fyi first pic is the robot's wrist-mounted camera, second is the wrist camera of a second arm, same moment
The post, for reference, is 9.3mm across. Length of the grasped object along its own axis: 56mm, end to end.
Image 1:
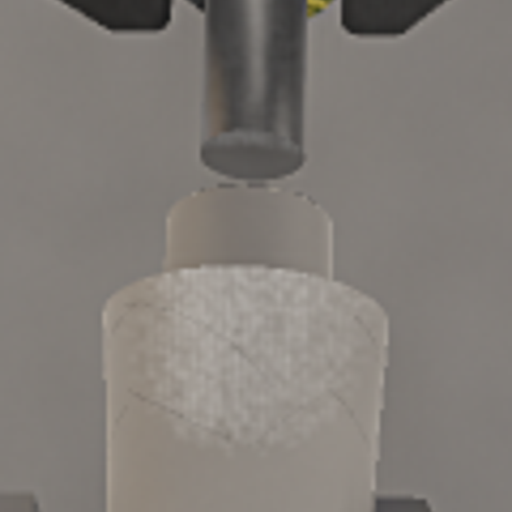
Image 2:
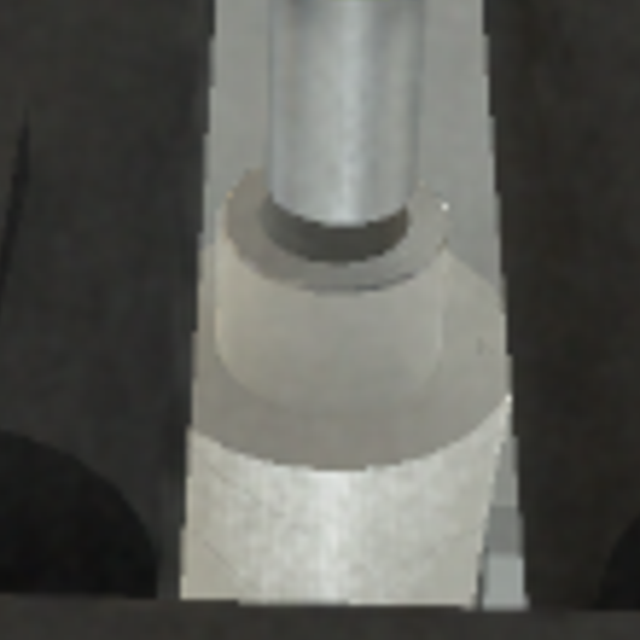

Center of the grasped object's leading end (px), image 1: [250, 221]
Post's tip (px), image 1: [252, 156]
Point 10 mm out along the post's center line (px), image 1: [249, 260]
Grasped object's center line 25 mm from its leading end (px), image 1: [241, 489]
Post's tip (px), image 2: [340, 178]
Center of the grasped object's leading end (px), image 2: [334, 216]
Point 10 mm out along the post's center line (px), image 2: [335, 306]
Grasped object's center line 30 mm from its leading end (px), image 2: [318, 560]
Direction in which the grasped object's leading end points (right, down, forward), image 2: [0.03, -0.86, -0.50]
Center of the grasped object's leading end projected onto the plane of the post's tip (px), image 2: [337, 152]
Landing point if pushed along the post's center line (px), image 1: [251, 171]
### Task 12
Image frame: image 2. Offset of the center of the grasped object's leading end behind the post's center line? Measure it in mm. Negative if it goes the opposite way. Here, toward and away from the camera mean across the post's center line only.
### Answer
3
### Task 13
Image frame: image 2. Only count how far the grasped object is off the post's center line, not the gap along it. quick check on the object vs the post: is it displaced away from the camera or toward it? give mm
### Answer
away from the camera, 3 mm
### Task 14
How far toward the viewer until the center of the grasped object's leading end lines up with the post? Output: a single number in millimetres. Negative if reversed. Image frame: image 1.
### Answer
3
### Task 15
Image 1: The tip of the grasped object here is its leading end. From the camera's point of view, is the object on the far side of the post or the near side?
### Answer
The far side
